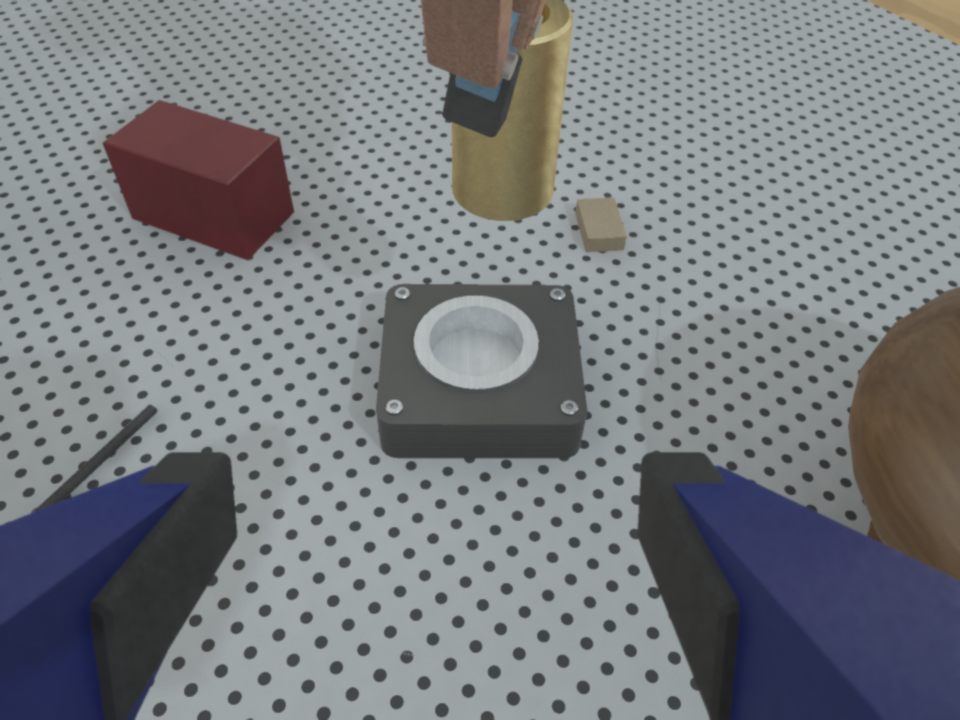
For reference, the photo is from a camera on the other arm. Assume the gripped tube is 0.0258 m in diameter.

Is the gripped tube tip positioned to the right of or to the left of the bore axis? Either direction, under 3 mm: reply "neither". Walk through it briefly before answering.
Lower end at (502, 188), bore at (476, 339)
Gap along the axis ≈ 60.7 mm
Pushed straight in, it lands at (494, 345)
Its miss has a component of 18.3 px right
Scale that way ≈ 3.2 px/mm
Offset = 18.3 / 3.2 = 5.7 mm
Answer: right
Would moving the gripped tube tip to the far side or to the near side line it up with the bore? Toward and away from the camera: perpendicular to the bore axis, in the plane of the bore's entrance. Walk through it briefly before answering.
Lower end at (502, 188), bore at (476, 339)
Gap along the axis ≈ 60.7 mm
Pushed straight in, it lands at (494, 345)
Its miss has a component of 4.9 px to the near side
Scale that way ≈ 2.4 px/mm
Offset = 4.9 / 2.4 = 2.0 mm
Answer: far side
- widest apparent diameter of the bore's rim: 94 px
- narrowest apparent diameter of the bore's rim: 70 px
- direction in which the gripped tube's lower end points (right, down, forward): [-0.02, 0.65, 0.76]
